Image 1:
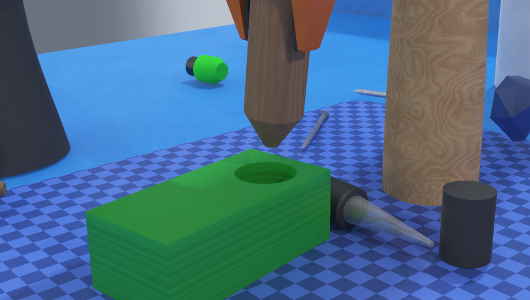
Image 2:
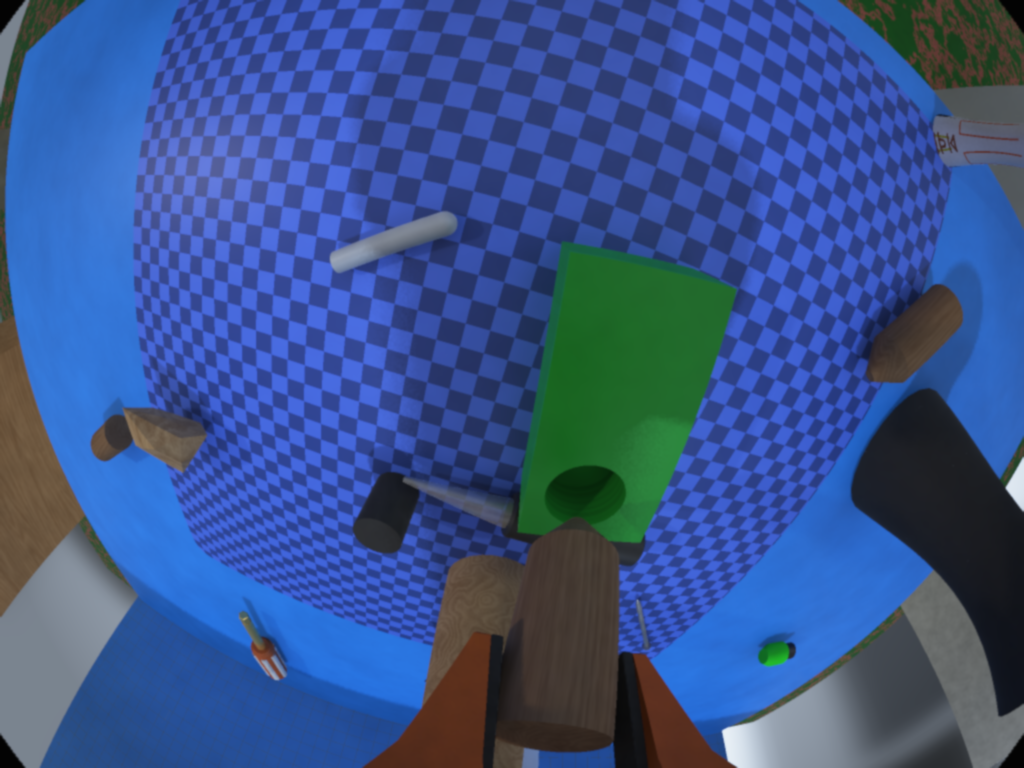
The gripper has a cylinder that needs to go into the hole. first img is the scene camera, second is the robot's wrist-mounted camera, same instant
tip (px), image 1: x=271, y=144
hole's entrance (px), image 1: x=265, y=172
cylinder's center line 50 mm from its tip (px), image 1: x=281, y=14
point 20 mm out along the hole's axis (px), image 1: x=264, y=122
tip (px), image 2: x=577, y=524
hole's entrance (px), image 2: x=585, y=497
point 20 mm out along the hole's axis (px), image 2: x=591, y=549
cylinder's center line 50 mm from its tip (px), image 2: x=553, y=701
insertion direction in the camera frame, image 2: [0.06, -0.43, 0.90]
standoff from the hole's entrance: 12.1 mm
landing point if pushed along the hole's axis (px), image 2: x=574, y=494
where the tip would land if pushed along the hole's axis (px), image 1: x=271, y=175

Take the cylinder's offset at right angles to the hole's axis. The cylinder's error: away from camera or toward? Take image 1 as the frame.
Toward the camera.

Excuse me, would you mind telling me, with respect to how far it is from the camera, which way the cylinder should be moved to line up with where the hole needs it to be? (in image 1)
Farther from the camera

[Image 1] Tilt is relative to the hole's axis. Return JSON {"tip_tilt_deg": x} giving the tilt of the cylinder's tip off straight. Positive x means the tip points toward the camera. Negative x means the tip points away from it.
{"tip_tilt_deg": -6}

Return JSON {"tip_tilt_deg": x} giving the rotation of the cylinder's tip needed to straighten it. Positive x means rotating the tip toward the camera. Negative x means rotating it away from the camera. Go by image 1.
{"tip_tilt_deg": 6}

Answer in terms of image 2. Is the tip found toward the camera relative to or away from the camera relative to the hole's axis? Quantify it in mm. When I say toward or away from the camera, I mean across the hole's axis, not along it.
toward, 1.8 mm

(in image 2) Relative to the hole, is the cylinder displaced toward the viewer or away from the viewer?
Toward the viewer
